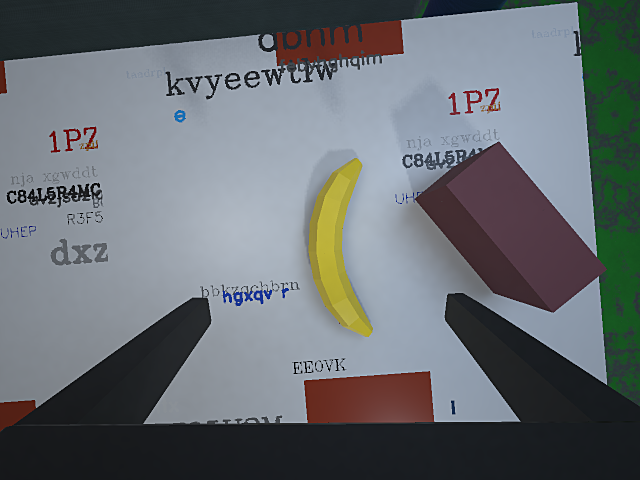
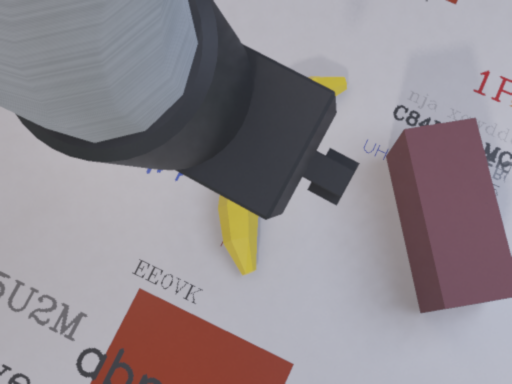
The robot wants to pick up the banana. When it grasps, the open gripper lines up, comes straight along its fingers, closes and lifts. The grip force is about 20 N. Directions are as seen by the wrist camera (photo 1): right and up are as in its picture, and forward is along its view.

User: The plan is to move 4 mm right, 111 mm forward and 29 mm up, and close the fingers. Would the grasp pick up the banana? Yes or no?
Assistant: Yes

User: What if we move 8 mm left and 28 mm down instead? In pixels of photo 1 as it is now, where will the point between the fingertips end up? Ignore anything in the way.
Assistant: (308, 370)

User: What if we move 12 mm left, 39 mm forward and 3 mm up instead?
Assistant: (305, 286)

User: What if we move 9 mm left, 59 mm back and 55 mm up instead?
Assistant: (292, 129)

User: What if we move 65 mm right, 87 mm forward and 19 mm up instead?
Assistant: (405, 254)
